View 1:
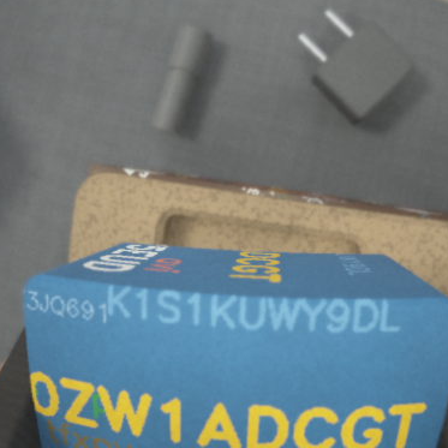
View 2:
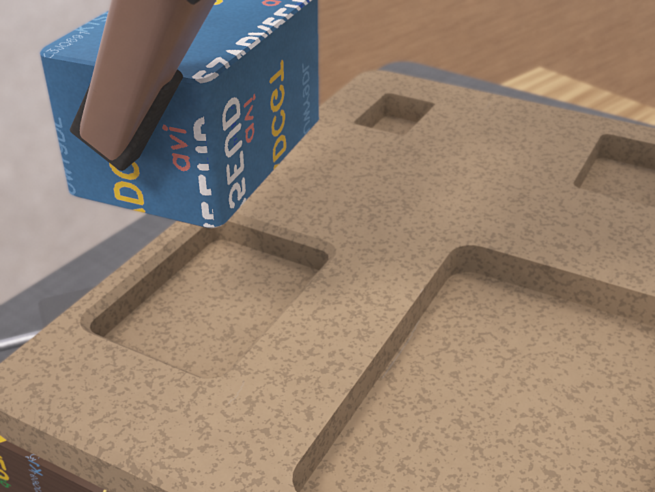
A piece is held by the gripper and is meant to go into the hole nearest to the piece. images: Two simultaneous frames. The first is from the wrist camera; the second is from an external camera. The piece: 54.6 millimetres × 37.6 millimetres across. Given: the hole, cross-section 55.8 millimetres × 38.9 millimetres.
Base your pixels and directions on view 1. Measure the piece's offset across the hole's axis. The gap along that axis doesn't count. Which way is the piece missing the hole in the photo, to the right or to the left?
It's missing it to the right.
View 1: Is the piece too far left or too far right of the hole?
right
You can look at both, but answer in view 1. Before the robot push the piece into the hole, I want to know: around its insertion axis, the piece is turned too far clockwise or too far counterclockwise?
Too far counterclockwise
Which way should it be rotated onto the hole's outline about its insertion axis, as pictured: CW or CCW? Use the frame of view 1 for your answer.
CW
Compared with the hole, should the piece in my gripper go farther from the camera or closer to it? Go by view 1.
It should go farther from the camera.
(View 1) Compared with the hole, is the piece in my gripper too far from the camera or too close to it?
It's too close to the camera.
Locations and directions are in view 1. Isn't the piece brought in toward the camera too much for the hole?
Yes
